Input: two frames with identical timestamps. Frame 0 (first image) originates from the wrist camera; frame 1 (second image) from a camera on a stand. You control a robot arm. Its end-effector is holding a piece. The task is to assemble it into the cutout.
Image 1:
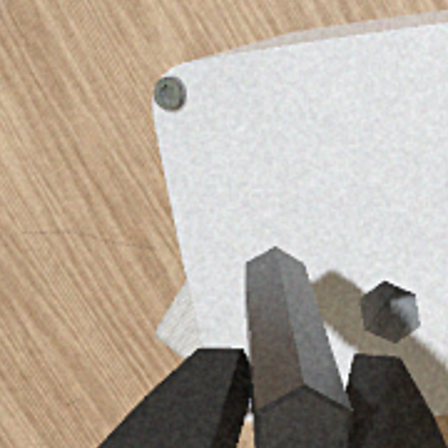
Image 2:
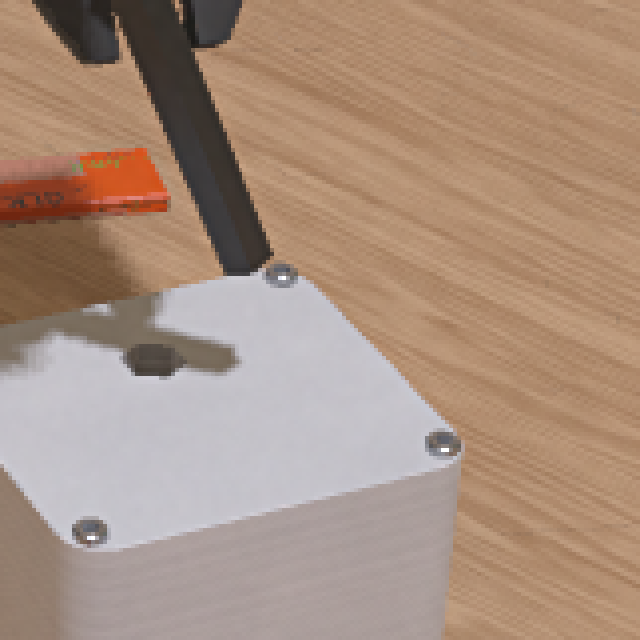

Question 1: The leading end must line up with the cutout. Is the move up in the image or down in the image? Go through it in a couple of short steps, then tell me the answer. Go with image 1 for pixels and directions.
Leading end at (274, 279), cutout at (389, 312)
Gap along the axis ≈ 30.4 mm
Pushed straight in, it lands at (327, 230)
Its miss has a component of 79.9 px up in the image
Scale that way ≈ 4.75 px/mm
Offset = 79.9 / 4.75 = 16.8 mm
Answer: down
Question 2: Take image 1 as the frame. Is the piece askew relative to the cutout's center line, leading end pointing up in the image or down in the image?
down
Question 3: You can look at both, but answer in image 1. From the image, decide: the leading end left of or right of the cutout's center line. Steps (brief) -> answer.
Leading end at (274, 279), cutout at (389, 312)
Gap along the axis ≈ 30.4 mm
Pushed straight in, it lands at (327, 230)
Its miss has a component of 58.5 px left
Scale that way ≈ 4.78 px/mm
Offset = 58.5 / 4.78 = 12.2 mm
Answer: left
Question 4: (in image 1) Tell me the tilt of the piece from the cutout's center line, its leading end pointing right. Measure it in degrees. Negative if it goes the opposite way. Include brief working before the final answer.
Leading end at (274, 279)
50 mm back along its center line: (291, 372)
If it were straight, that would be at (144, 403)
The difference has a component of 139.0 px right
At about 7.12 px/mm, that's 139.0 / 7.12 = 19.5 mm
Its rear end leans asin(19.5 / 50) = 23° that way, so its leading end points left
Answer: -23
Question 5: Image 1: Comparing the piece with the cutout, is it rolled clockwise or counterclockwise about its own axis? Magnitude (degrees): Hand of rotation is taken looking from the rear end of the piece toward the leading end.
clockwise, 12 degrees
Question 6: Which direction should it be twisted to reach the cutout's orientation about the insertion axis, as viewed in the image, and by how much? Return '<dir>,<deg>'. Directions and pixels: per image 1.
counterclockwise,12
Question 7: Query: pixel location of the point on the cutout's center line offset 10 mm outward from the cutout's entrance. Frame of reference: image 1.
(377, 330)
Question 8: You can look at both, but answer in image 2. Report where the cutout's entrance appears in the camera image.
(153, 360)
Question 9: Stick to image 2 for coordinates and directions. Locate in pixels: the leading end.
(246, 257)
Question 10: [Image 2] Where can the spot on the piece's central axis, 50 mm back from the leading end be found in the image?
(162, 52)
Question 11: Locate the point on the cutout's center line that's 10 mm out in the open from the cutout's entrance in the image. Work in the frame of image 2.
(154, 316)
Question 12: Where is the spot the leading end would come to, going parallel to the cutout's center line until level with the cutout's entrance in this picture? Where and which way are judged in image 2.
(239, 395)
